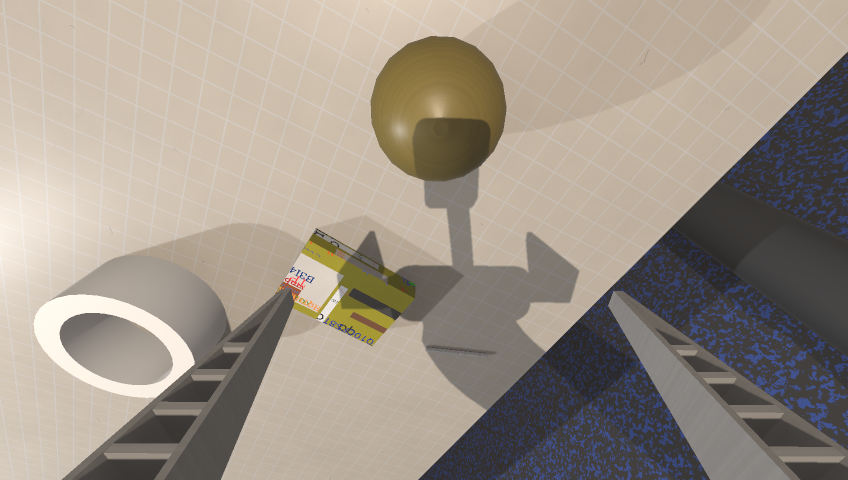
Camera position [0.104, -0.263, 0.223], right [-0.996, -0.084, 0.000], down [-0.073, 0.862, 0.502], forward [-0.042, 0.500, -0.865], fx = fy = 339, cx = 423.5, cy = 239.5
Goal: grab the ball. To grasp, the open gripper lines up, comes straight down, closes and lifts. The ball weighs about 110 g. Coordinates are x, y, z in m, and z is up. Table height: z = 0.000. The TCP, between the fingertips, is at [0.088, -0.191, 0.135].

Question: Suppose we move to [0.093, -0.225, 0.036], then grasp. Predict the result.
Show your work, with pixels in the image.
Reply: Open fingertips: [337, 126] and [536, 127]
Their height above the table: 0.036 m
Way in: clear.
The fingers overlap it by 0.034 m from their tips.
Width at the pads: 0.069 m
Once gripped, the pads press on it head-on.
Weight: about 110 g
Center of mass: [437, 113], 0.007 m horizontally from the middle of where it's gripped
The pads can hold that.
Answer: It's held firmly, and lifts cleanly.

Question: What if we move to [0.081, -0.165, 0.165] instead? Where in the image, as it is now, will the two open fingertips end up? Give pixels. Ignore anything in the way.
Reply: [292, 433] and [651, 435]

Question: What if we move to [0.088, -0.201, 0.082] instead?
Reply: [329, 205] and [563, 207]
